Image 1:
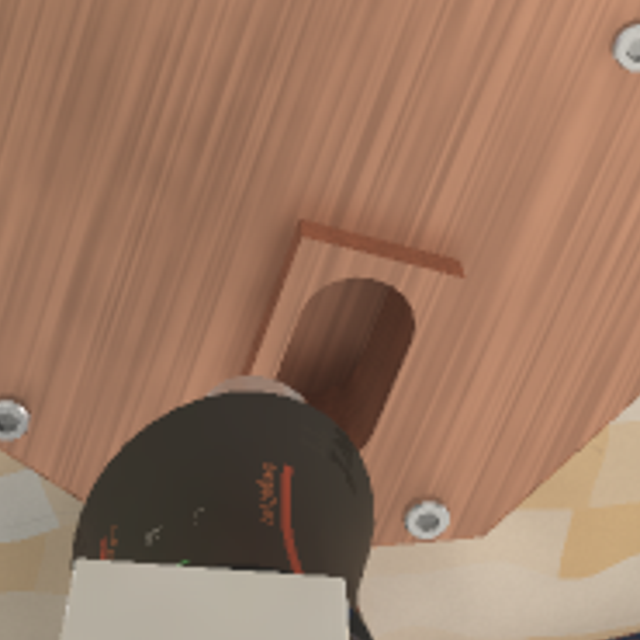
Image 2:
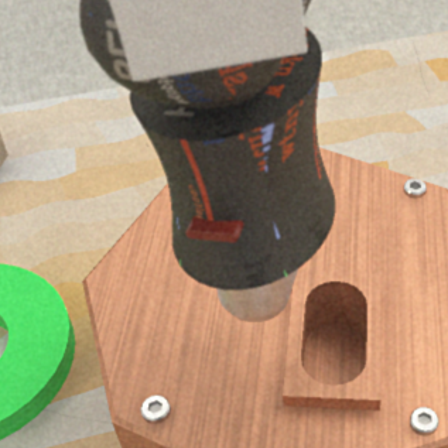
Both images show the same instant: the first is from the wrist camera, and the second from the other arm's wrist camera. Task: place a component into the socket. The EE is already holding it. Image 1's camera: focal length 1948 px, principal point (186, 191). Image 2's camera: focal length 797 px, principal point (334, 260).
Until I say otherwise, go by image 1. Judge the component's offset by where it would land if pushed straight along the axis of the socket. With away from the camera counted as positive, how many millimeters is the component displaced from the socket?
-3.4 mm

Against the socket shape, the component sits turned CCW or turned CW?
CW

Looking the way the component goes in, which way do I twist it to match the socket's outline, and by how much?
Counterclockwise, 9°

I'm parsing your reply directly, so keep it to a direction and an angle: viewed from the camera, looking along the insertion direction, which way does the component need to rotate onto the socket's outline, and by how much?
counterclockwise 9°

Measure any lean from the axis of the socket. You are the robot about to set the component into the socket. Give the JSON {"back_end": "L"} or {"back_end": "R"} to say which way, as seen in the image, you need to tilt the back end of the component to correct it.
{"back_end": "R"}

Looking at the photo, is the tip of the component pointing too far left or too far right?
It's pointing too far right.

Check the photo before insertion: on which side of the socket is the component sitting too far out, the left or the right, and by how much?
The left, 13.8 mm

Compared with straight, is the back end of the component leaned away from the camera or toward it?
Toward the camera

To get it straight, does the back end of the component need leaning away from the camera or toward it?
Away from the camera
